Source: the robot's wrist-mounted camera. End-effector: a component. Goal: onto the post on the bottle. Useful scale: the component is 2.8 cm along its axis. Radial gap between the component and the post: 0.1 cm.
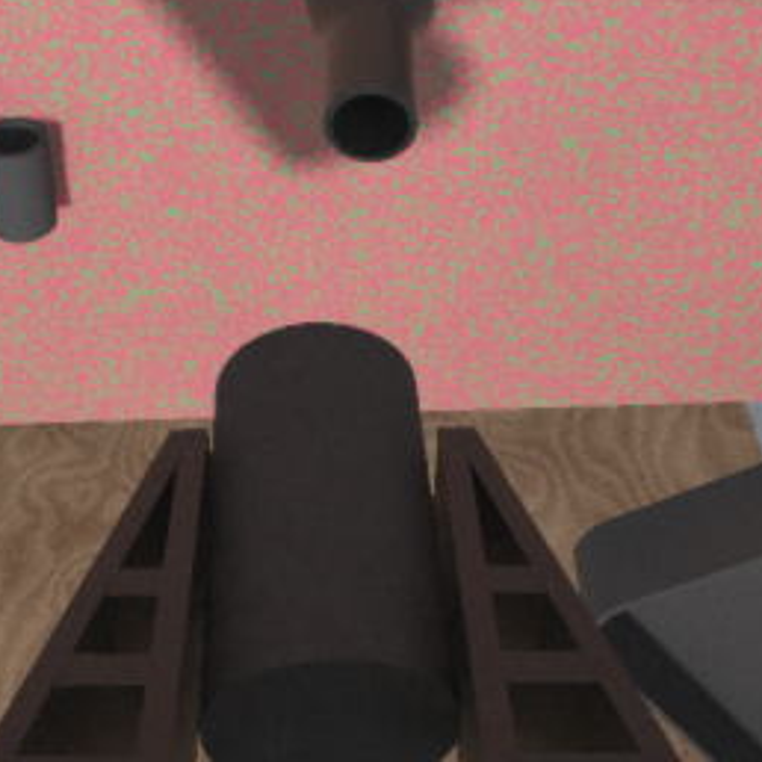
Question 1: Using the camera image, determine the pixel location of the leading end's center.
[315, 390]
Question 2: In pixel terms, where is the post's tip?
[370, 126]
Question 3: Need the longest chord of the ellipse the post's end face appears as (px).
96 px
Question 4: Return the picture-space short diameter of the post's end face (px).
77 px
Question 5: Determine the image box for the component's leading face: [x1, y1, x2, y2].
[215, 319, 416, 455]
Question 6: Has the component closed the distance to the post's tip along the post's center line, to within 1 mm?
No
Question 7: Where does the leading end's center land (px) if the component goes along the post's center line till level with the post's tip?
[329, 107]
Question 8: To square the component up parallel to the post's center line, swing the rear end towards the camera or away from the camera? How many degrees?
0°
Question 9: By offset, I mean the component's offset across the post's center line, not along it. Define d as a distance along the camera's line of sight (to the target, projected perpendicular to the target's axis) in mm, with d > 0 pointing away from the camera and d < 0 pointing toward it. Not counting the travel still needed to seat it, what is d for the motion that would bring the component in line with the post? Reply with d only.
2.6
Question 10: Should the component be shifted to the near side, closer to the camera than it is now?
No
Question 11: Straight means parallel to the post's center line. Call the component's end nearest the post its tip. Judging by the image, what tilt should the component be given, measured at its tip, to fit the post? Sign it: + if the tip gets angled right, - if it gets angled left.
4°
